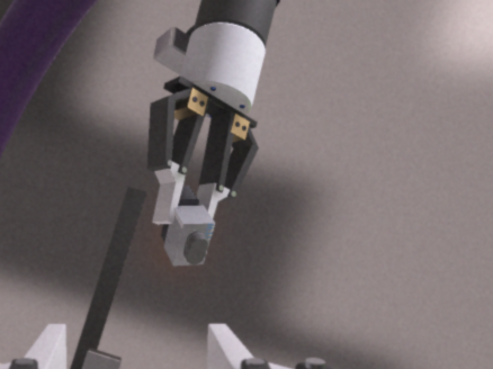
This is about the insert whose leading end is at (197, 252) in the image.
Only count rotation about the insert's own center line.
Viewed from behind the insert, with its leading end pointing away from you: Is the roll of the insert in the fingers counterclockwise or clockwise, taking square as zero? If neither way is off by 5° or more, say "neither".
clockwise

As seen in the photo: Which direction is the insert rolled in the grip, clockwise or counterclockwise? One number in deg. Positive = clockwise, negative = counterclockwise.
-24

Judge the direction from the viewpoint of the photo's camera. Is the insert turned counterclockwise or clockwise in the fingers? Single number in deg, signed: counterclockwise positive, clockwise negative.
24

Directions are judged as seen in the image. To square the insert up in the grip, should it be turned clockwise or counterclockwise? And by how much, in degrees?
clockwise, 24°
